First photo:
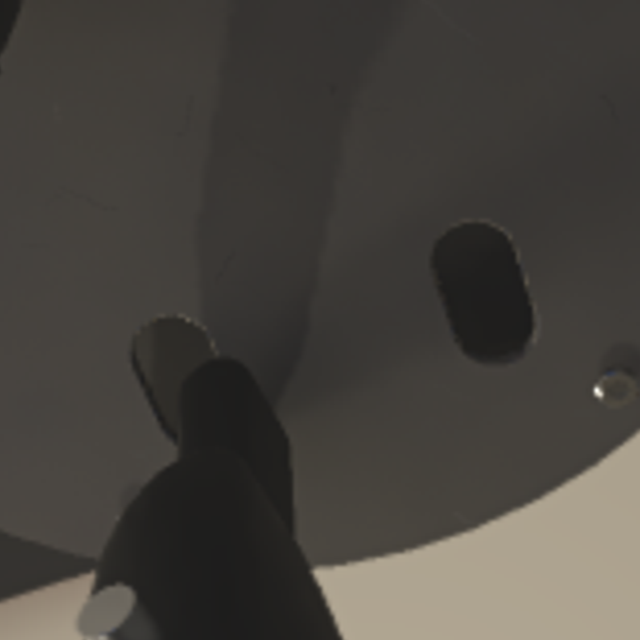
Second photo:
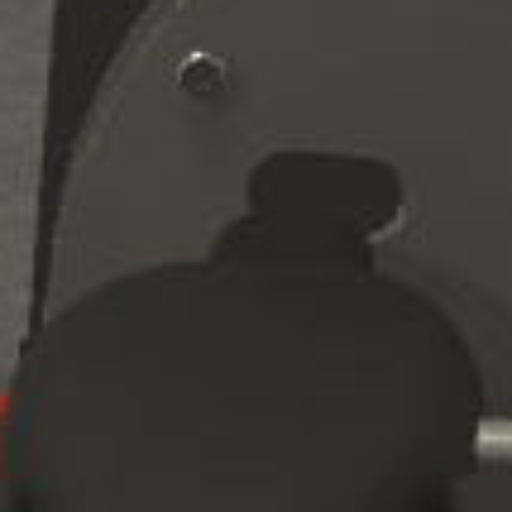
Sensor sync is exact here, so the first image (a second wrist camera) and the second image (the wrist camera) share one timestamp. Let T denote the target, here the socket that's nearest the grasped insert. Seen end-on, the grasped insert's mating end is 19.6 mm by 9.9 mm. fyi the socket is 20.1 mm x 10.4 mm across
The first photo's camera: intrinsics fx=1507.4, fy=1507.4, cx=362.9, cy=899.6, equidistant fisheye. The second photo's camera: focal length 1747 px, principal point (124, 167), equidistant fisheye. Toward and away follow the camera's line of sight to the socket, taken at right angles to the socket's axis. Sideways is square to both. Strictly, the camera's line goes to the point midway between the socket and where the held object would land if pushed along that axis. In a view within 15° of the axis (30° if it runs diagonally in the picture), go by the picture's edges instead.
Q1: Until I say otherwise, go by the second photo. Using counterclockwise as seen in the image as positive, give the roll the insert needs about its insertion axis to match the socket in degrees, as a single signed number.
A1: -5

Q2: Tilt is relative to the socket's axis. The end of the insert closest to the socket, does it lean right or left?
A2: It leans right.

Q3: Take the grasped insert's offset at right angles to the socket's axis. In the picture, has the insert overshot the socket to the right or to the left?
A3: It has overshot to the left.

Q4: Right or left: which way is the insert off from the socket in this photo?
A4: It's off to the left.

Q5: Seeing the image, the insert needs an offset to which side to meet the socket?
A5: The right

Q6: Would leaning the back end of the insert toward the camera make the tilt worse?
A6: Yes

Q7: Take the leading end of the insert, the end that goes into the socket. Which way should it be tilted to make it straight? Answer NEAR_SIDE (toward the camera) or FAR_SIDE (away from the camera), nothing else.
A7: NEAR_SIDE

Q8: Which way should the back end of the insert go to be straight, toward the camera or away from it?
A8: Away from the camera, by 4°.

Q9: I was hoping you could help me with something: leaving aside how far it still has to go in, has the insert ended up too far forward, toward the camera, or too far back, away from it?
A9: back
